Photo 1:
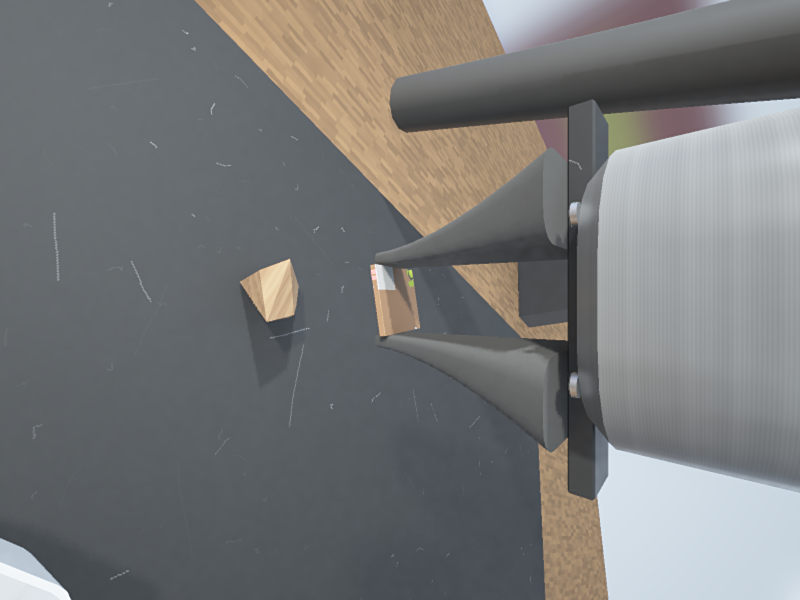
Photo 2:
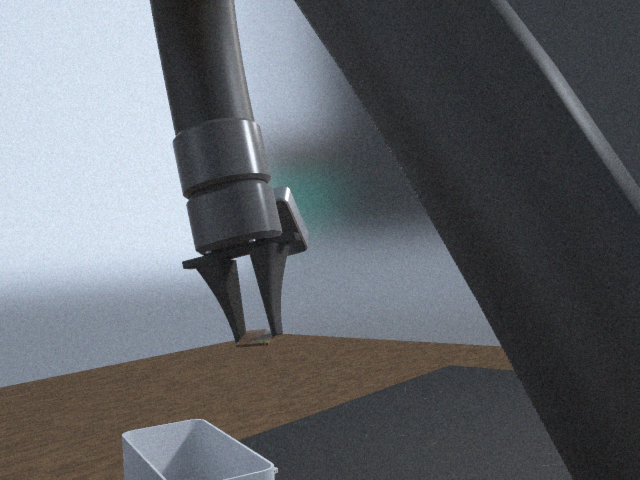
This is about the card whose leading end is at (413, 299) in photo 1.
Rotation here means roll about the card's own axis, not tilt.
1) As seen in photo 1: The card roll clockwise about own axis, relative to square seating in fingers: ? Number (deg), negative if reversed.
-8

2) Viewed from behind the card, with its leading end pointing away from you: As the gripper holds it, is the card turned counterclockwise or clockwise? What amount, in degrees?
8° counterclockwise

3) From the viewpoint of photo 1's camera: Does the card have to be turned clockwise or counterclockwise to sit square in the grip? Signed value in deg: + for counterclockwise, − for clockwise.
-8

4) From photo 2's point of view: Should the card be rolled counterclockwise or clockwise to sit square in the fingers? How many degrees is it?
8° counterclockwise

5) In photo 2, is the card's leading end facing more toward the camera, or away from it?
Toward
